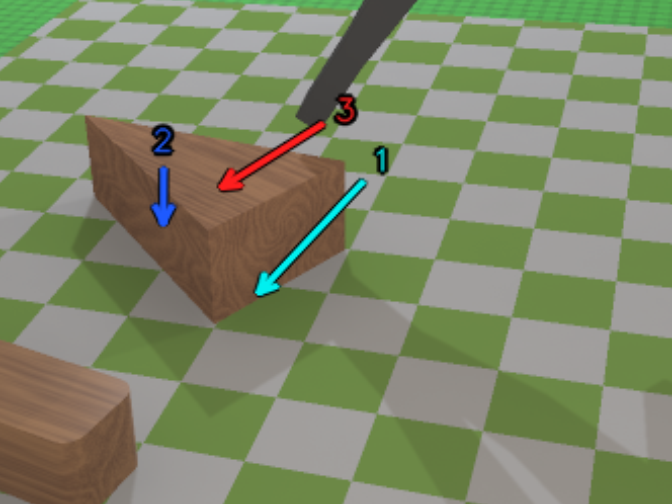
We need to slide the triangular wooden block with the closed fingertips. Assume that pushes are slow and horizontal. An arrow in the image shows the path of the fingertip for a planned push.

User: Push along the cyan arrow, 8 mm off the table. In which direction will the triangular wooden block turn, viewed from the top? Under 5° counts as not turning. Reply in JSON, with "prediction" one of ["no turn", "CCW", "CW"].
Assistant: {"prediction": "CW"}
